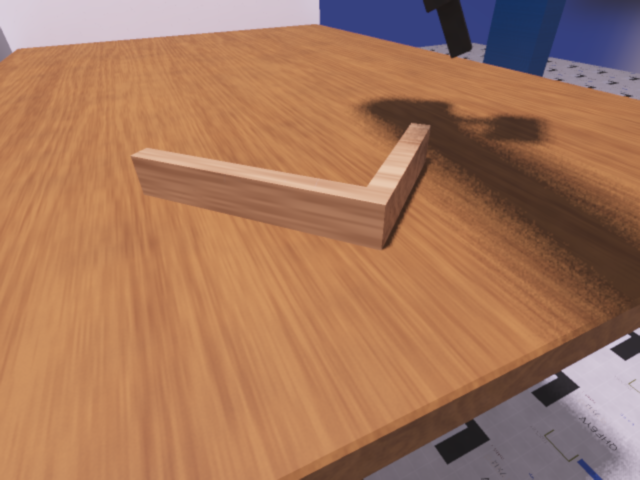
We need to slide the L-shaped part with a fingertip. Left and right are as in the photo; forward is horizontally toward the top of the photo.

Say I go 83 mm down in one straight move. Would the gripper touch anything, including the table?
Yes.
